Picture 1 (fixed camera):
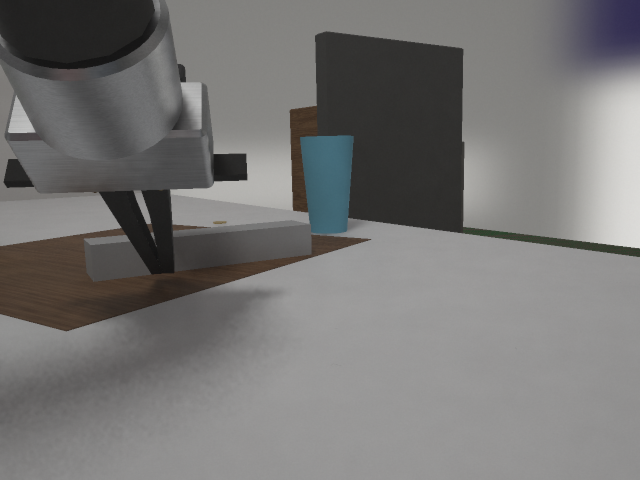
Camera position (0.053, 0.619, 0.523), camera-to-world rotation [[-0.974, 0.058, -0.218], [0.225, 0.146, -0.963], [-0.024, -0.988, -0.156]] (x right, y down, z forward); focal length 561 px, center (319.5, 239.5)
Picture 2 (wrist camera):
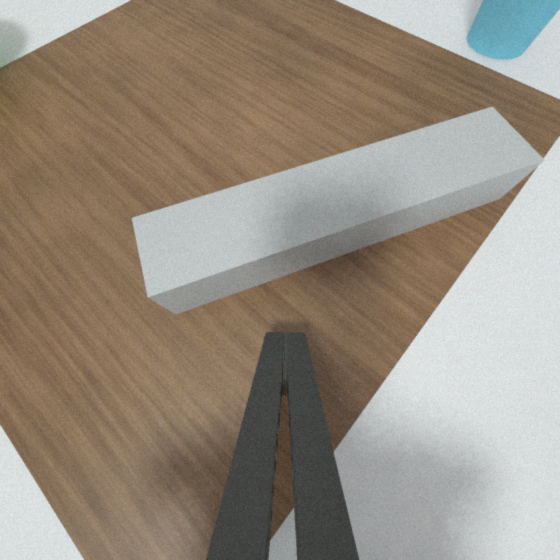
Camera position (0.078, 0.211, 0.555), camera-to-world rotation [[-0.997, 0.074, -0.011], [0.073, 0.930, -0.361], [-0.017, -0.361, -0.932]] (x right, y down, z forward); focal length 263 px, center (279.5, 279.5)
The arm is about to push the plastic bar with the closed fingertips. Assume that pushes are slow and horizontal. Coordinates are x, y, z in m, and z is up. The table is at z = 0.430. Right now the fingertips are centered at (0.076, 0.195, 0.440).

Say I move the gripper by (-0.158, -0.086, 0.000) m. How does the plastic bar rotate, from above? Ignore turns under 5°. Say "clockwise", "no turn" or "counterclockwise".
no turn

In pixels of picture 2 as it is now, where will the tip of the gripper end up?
(556, 160)

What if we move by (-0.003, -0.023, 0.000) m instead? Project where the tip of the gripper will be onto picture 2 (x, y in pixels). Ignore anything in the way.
(287, 289)

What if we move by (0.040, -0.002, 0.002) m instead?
(191, 343)
